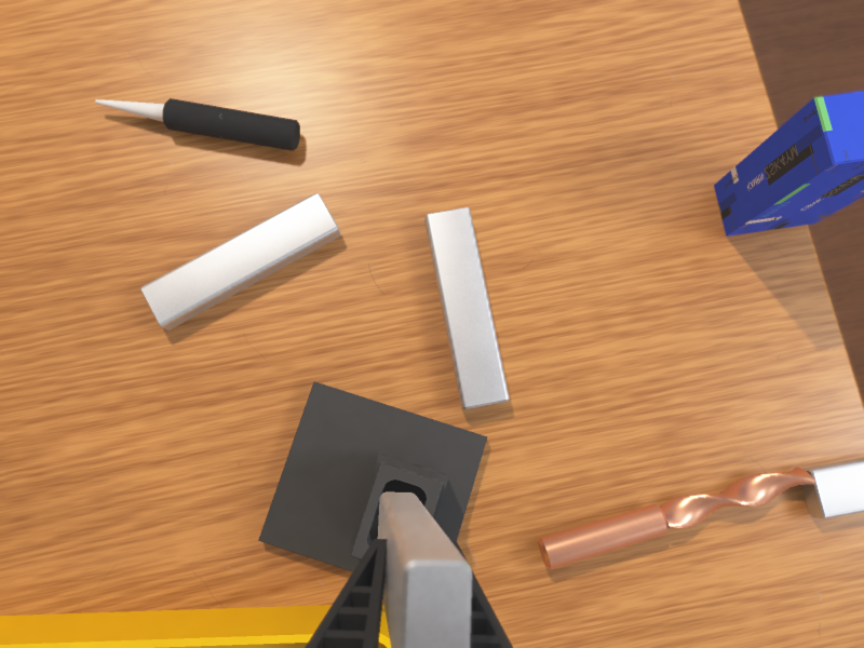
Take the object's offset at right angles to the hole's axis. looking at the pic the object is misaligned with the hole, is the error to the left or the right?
to the right

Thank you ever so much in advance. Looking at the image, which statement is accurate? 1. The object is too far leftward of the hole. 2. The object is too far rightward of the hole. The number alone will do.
2

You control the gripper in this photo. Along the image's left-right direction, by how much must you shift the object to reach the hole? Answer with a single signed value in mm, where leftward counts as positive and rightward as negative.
+1 mm

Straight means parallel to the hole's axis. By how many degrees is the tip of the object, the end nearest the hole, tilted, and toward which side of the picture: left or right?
5.9° to the left

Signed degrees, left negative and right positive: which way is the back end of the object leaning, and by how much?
+5.9°

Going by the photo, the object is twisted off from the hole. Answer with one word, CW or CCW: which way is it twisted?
CCW

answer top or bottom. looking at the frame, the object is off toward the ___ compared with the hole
top

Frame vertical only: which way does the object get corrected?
Toward the bottom

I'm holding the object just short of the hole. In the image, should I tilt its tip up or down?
Down

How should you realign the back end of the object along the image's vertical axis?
Tilt it up
